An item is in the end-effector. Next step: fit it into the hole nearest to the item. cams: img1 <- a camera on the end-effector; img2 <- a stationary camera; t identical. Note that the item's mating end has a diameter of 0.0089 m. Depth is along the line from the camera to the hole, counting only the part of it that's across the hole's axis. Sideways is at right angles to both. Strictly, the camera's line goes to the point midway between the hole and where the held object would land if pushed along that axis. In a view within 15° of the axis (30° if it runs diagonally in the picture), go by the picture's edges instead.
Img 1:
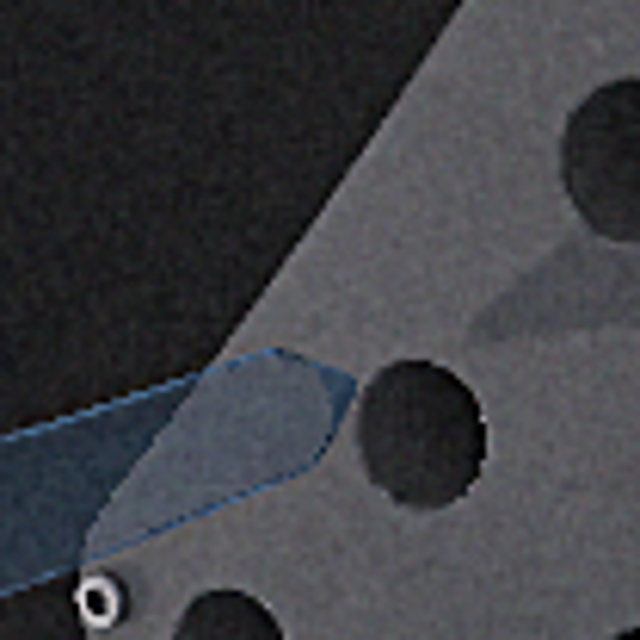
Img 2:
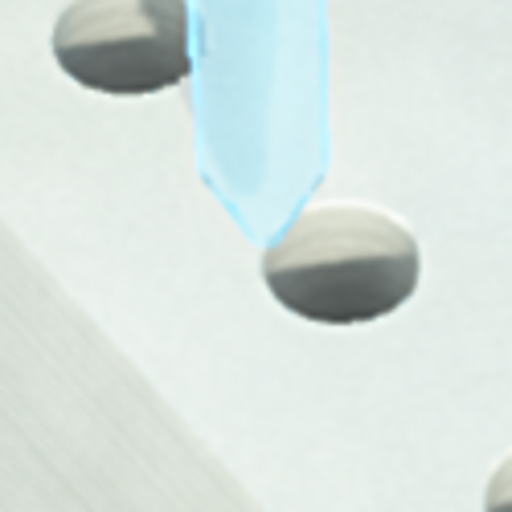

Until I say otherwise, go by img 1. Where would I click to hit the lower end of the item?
(344, 386)
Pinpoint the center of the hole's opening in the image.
(419, 436)
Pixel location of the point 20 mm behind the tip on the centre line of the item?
(169, 455)
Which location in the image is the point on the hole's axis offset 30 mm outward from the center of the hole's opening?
(156, 544)
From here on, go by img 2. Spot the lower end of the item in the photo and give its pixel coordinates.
(265, 236)
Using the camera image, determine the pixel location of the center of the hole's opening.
(341, 261)
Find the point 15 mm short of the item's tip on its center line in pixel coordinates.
(260, 87)
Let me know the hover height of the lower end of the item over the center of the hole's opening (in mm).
5.0
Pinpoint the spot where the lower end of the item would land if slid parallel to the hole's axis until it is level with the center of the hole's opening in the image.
(267, 284)
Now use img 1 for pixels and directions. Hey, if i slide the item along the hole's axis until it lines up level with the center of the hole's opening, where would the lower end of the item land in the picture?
(382, 372)
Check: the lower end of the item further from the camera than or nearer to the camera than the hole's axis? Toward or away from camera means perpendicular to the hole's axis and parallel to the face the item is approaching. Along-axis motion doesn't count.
Further
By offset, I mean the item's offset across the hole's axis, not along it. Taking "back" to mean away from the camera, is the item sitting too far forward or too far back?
too far back
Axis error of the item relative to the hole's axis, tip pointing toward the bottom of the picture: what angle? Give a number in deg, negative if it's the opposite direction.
-1
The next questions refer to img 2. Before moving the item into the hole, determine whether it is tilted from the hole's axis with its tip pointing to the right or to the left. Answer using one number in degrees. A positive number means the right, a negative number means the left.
-1
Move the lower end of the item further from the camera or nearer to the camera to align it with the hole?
Further
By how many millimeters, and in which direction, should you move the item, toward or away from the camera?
1.8 mm away from the camera
